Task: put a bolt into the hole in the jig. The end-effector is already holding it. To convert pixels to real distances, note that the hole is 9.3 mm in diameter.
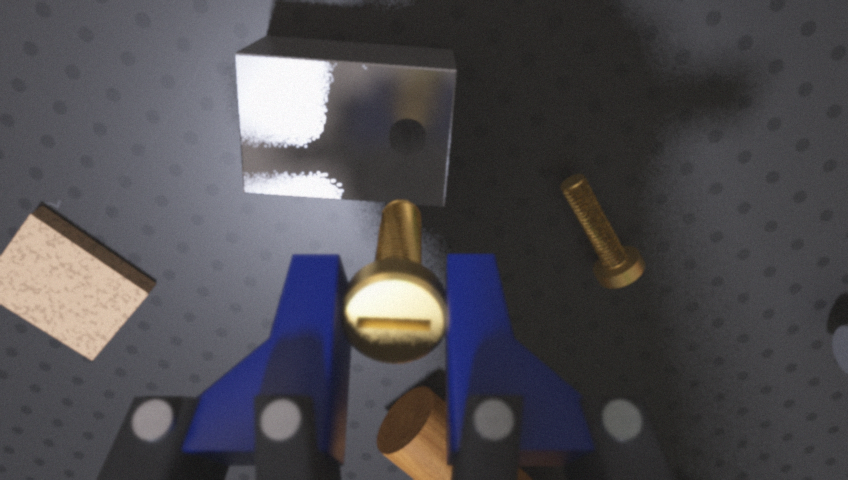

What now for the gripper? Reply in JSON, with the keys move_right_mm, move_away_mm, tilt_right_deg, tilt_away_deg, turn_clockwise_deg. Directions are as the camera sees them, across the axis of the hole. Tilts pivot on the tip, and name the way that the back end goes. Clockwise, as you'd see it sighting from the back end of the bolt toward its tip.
{"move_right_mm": -0.6, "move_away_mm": -5.0, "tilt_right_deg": -1, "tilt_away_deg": 0, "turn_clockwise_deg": 0}
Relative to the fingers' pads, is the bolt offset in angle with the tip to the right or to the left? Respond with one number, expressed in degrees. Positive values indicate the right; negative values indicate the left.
-1
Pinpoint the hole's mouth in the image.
(407, 137)
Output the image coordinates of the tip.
(401, 217)
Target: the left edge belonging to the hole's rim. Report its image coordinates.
(388, 135)
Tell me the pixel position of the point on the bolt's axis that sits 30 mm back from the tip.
(395, 298)
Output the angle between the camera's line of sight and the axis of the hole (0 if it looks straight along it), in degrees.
16 degrees
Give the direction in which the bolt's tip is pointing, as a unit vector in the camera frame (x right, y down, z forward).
[-0.01, -0.45, 0.89]
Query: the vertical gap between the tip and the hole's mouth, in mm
37.5 mm
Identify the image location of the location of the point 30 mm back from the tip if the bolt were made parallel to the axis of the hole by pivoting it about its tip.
(392, 298)
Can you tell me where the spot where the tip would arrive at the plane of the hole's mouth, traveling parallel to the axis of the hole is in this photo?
(407, 157)
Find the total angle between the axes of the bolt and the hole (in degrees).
1 degree
